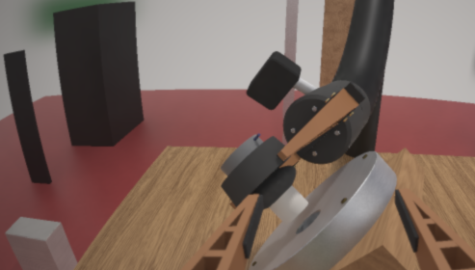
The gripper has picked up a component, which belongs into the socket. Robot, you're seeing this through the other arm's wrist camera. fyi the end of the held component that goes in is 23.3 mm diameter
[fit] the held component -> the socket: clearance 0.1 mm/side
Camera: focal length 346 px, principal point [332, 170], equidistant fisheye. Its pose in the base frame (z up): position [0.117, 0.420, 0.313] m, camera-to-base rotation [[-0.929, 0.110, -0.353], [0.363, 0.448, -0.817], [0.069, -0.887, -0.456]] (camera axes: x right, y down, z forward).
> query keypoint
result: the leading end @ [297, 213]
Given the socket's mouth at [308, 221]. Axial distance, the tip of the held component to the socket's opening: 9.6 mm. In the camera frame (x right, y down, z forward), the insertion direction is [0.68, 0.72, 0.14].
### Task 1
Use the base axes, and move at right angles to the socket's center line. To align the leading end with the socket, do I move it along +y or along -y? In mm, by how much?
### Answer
Can't tell exactly from this view: probably between 2.0 mm -y and 10.0 mm +y. A closer look or another angle would help.

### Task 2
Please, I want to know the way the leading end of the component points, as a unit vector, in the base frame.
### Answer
[-0.59, 0.50, -0.64]

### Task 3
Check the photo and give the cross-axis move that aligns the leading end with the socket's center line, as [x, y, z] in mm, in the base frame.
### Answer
[-1.0, 0.8, 1.4]

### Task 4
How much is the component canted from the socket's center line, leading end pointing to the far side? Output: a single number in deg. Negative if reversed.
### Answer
-3.1

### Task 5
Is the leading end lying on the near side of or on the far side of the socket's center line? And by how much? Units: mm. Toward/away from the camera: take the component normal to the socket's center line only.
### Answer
Unclear from this view: somewhere between 7.0 mm to the near side and 9.0 mm to the far side. A closer look or another angle would help.

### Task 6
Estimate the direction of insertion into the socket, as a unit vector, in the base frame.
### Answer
[-0.60, 0.45, -0.66]
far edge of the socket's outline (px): [305, 219]
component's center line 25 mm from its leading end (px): [273, 189]
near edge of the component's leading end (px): [298, 215]
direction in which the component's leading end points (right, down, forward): [0.68, 0.72, 0.09]
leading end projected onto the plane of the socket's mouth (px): [306, 222]
